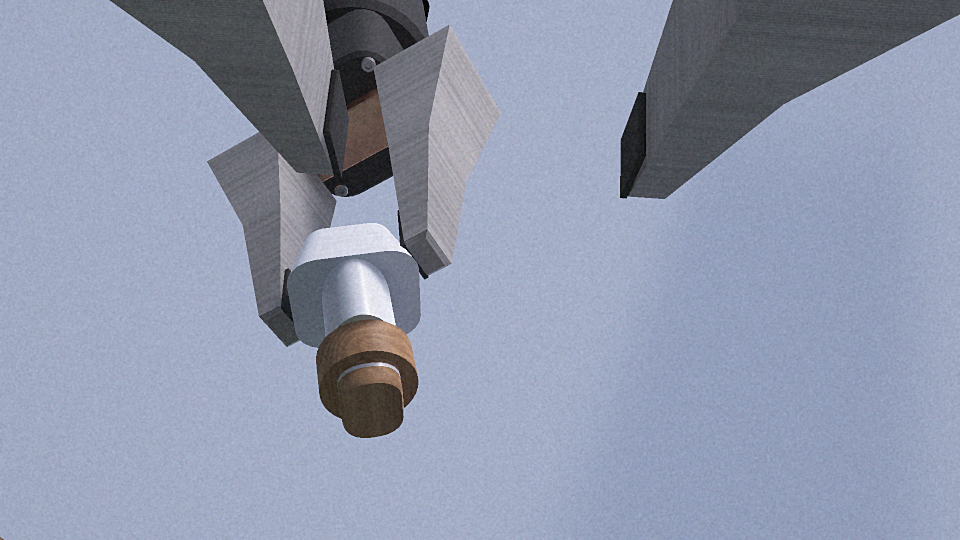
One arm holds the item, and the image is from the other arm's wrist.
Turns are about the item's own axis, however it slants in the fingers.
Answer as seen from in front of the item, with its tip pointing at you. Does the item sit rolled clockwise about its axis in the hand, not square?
Yes
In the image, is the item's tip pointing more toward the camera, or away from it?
Toward
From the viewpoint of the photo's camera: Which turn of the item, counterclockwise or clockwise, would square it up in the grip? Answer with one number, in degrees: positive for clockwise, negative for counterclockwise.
-28
